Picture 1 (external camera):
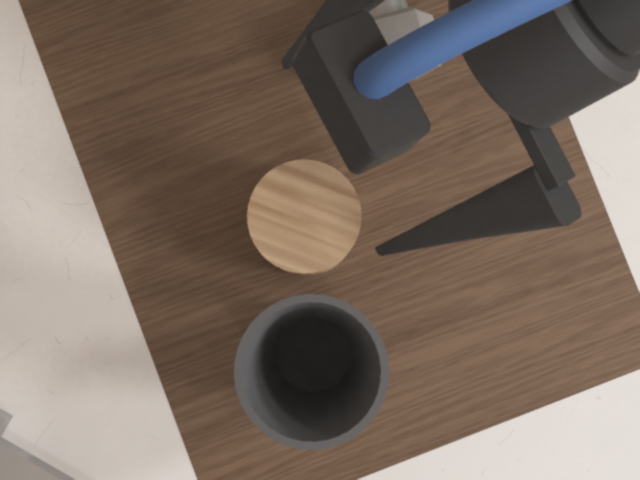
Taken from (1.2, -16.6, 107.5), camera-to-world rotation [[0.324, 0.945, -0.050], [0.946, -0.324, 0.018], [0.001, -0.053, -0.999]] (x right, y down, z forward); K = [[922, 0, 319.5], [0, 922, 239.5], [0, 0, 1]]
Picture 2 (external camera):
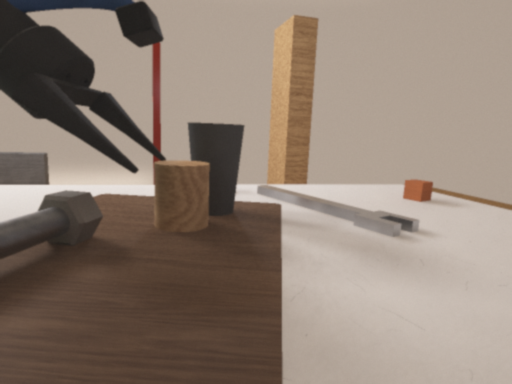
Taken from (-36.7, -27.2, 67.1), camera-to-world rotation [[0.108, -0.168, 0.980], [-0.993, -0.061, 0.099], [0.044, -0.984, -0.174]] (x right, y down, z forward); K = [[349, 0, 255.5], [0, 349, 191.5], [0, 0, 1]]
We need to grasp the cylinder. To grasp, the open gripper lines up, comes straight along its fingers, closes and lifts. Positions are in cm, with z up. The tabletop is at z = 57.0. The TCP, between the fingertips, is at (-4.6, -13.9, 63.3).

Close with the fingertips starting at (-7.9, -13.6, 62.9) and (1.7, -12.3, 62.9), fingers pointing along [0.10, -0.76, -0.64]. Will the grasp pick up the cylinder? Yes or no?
No
